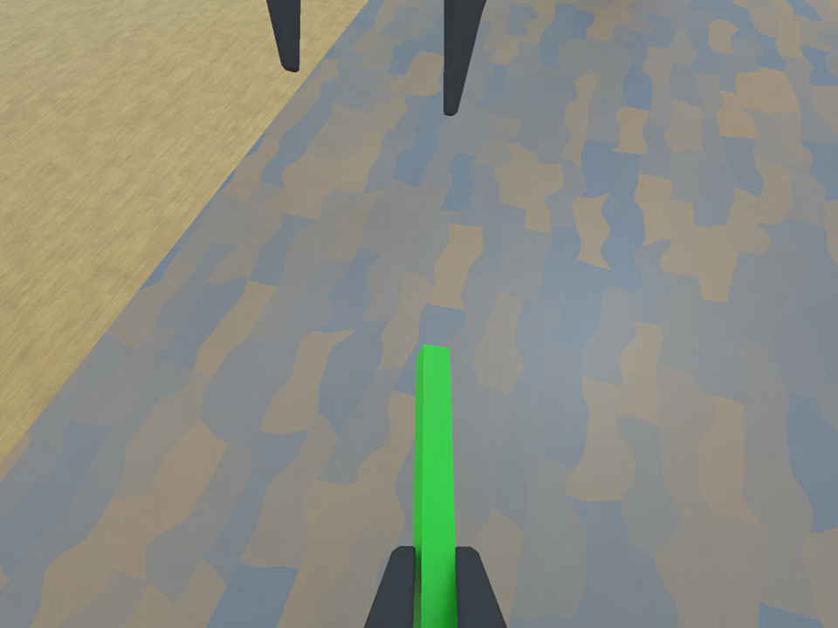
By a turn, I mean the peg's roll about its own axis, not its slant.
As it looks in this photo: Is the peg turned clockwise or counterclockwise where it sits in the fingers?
clockwise
